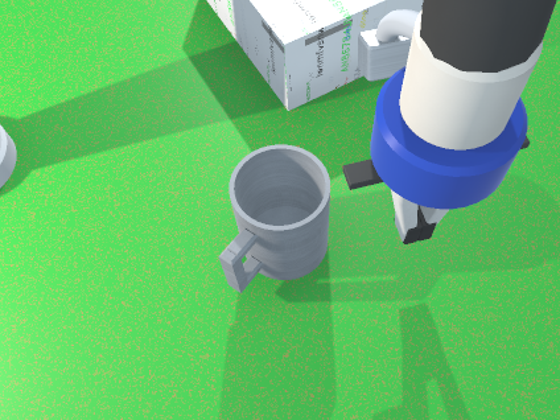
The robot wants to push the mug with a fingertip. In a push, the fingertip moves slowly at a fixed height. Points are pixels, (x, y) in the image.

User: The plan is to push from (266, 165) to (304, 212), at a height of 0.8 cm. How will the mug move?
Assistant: It slides, and turns clockwise by about 15° (seen from above).

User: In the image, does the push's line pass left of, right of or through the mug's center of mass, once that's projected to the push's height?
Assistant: Right of it

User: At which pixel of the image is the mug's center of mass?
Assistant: (278, 225)

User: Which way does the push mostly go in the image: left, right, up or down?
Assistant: down
